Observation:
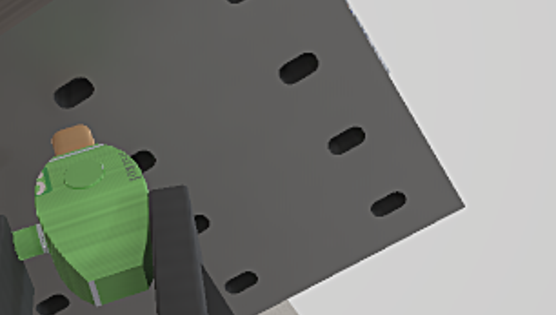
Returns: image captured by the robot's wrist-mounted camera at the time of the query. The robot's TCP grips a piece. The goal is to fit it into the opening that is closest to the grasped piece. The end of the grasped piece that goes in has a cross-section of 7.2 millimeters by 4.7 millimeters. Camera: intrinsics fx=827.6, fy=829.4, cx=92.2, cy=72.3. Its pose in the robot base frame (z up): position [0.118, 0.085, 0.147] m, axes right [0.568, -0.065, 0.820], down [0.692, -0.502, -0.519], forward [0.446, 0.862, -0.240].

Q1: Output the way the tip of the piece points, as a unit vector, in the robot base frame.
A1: [-0.08, 0.99, -0.11]
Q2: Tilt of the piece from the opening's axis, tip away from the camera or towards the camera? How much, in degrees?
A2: Away, 2°
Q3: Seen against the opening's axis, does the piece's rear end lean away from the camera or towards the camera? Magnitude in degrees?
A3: Towards, 2°
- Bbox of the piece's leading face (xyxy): [51, 124, 91, 150]
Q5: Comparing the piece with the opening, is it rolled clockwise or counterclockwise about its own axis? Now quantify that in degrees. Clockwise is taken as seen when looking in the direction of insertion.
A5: Clockwise, 22°
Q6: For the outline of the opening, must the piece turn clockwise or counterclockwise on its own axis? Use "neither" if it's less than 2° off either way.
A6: Counterclockwise
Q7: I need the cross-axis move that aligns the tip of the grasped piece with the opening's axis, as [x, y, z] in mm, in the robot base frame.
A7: [-3.7, -0.2, 3.8]
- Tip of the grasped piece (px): (71, 137)
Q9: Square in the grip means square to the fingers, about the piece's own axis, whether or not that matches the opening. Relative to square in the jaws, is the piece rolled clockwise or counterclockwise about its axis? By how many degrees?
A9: 0°
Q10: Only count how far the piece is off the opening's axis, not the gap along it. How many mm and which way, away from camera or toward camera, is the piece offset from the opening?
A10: 5.1 mm away from the camera.
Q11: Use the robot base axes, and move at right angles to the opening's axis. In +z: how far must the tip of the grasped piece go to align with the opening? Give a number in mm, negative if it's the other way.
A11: 3.8
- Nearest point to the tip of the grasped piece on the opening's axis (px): (76, 113)
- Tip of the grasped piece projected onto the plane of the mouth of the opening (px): (68, 116)
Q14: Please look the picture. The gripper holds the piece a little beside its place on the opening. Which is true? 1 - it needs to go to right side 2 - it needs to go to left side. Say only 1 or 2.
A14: 1
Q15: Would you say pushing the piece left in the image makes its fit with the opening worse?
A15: Yes
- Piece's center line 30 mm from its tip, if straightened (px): (86, 258)
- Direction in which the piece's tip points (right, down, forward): [-0.20, -0.49, 0.85]
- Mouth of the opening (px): (73, 93)
